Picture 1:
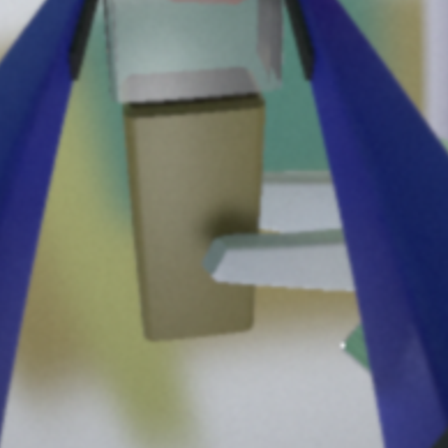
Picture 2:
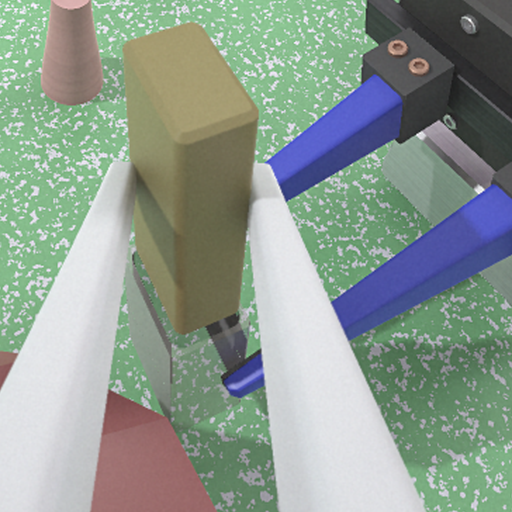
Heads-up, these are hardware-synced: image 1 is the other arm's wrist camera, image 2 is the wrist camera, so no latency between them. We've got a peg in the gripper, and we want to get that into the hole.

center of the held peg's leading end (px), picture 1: (191, 86)
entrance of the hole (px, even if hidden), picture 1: (191, 71)
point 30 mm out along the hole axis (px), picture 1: (193, 206)
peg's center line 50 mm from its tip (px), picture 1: (195, 286)
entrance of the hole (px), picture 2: (184, 285)
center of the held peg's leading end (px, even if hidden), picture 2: (186, 277)
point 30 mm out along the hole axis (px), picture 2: (185, 201)
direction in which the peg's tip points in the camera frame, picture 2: [-0.02, 0.71, 0.70]
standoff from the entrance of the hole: 2.8 mm
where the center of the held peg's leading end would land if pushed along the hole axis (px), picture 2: (185, 284)
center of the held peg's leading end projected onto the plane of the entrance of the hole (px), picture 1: (190, 72)
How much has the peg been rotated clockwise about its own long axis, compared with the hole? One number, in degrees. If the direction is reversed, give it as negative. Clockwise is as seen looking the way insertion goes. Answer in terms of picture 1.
0
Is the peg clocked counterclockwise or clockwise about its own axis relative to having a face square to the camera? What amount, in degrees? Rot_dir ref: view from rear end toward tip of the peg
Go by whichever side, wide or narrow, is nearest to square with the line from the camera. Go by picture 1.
clockwise, 7°
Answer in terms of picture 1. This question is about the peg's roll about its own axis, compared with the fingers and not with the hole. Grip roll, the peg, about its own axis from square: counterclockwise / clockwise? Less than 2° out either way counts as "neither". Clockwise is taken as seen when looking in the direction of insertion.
counterclockwise
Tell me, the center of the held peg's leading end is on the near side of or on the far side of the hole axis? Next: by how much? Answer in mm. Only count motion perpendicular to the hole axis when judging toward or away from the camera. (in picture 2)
far side, 0.3 mm
